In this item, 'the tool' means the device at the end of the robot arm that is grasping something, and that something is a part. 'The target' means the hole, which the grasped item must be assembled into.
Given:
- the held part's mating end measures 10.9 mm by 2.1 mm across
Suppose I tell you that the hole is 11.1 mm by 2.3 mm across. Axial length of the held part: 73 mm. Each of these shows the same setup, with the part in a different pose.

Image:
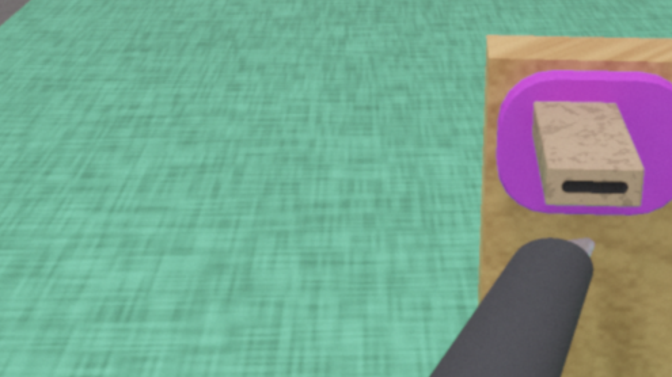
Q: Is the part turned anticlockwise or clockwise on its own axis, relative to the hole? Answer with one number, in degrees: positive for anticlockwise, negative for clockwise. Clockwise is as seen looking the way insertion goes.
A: 17
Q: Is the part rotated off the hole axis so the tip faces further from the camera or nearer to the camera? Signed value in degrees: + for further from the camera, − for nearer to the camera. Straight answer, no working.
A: 5
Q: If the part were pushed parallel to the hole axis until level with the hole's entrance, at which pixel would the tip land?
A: (557, 222)
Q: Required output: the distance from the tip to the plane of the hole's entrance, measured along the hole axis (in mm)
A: 8.8

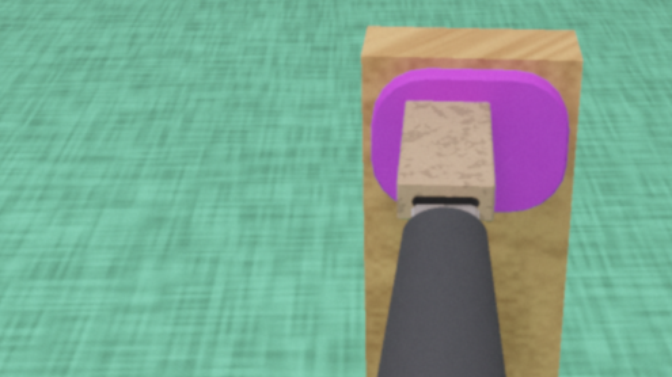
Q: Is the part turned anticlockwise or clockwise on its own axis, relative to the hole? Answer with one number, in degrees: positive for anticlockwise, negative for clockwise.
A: 0
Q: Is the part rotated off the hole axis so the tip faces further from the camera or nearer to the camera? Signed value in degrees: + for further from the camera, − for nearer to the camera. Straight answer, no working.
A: 0
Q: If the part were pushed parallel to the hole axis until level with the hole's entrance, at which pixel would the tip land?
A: (445, 202)
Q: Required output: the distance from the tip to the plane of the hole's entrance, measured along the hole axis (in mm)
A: 2.6

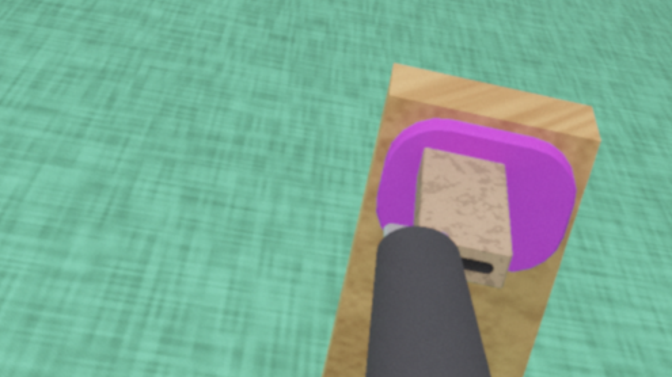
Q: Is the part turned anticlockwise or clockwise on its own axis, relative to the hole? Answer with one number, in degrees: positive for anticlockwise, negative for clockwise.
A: 2
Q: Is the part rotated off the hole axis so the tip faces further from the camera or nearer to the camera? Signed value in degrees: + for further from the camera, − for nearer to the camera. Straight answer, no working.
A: 4
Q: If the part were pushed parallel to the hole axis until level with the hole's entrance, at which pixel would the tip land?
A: (416, 228)
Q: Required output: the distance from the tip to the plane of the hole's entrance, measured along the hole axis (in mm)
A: 1.4

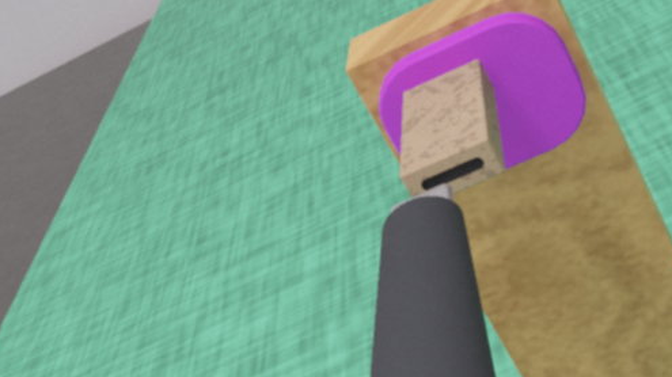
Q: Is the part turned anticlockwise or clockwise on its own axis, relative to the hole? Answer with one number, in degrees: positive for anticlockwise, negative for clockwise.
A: 0
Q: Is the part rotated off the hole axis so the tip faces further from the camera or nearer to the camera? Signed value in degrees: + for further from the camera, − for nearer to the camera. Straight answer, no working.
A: -1
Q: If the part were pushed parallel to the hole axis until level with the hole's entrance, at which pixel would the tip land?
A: (421, 188)
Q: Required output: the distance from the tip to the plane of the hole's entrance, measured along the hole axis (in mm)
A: 3.7

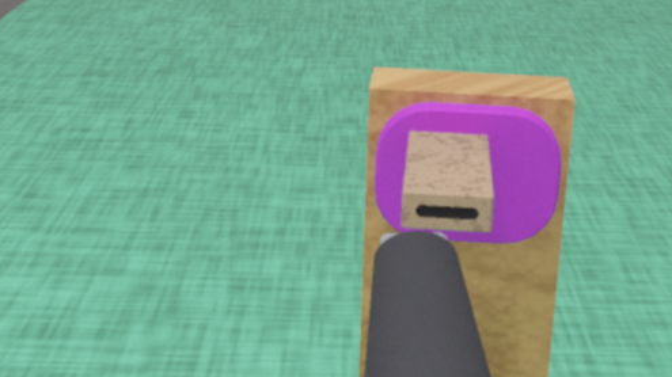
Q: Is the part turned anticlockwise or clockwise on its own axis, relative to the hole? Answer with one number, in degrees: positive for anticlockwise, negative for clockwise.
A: 2
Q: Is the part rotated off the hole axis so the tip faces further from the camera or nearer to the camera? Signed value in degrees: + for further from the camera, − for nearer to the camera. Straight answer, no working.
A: -1
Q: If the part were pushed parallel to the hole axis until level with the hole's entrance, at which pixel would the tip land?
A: (416, 205)
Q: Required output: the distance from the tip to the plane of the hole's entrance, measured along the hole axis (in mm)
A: 13.5

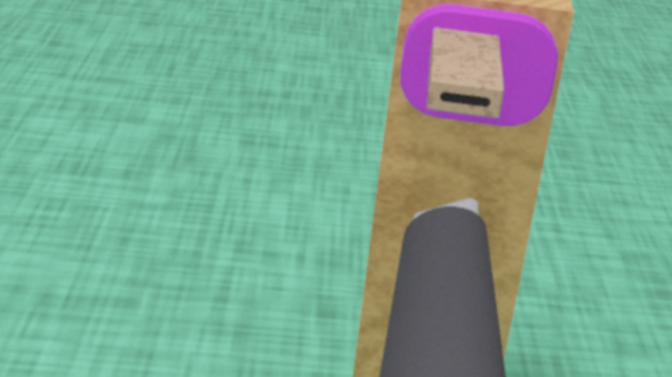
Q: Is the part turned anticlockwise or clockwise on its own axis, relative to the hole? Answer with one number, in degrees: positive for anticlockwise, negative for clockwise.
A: 26
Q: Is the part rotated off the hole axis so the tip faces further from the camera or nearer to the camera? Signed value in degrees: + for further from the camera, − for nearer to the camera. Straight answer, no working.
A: 0
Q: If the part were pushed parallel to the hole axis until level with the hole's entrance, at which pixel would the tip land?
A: (448, 63)
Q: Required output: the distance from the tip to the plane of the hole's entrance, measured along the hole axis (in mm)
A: 62.4

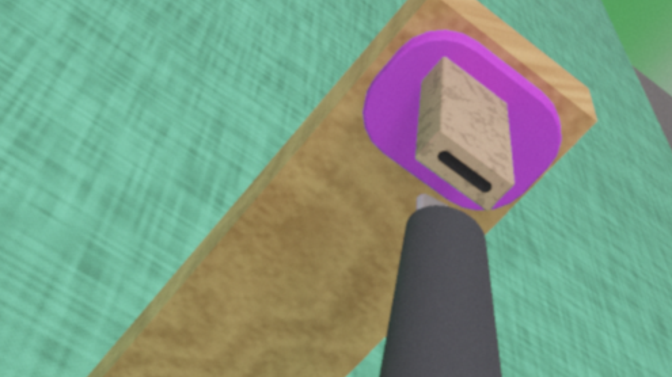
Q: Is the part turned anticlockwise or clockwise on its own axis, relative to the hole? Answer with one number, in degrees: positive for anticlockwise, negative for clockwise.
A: 9
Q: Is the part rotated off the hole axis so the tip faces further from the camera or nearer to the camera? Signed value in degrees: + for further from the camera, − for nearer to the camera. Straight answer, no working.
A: 0
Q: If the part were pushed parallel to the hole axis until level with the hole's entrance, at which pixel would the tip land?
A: (447, 190)
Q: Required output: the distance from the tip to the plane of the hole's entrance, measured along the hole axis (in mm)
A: 6.9

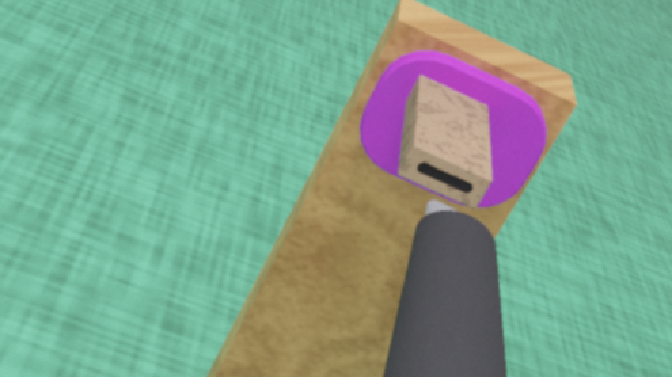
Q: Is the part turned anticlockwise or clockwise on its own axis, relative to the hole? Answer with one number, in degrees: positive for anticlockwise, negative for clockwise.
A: -2
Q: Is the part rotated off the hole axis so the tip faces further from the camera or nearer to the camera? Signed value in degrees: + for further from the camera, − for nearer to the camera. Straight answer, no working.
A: 1
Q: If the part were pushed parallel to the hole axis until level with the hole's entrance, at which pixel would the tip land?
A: (457, 155)
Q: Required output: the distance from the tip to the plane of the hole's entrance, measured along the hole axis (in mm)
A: 21.6
